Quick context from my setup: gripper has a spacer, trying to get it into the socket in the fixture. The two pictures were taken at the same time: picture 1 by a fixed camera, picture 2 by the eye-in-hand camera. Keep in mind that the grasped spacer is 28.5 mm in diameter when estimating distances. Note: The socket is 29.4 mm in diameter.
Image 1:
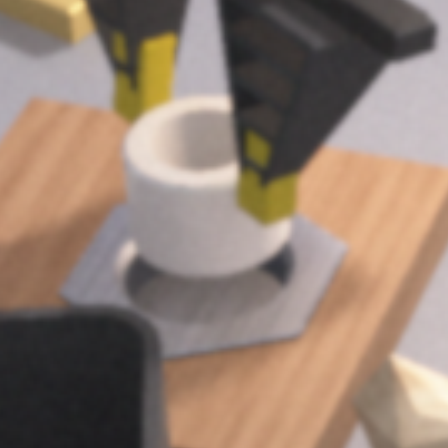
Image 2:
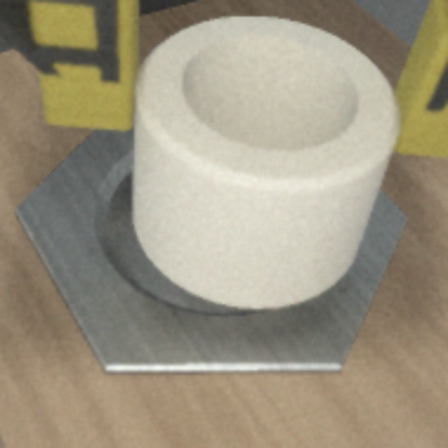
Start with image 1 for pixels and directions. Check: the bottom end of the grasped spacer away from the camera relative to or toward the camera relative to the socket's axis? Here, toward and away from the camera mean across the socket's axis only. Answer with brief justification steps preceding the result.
Image 1: leading end at (210, 227), socket at (205, 267)
Image 2: leading end at (248, 211), socket at (218, 211)
Let g be the gap along the axis, d the offset away from image 1's camera, and s the offset to the right in image 1
s ≈ 1.6 mm
In image 1 it looks 7.1 mm out along the axis: 0.78 g + 0.62 d = 7.1
In image 2 it looks 0.5 mm out along the axis: 0.66 g - 0.36 d - 0.66 s = 0.5
Solving: g = 5.1 mm, d = 5.0 mm
Answer: Away
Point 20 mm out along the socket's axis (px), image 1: (198, 180)
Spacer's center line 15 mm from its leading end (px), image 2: (264, 122)
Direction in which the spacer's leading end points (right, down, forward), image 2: [-0.13, 0.72, 0.68]
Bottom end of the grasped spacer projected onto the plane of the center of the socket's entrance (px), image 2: (244, 237)
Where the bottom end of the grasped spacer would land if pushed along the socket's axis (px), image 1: (212, 249)
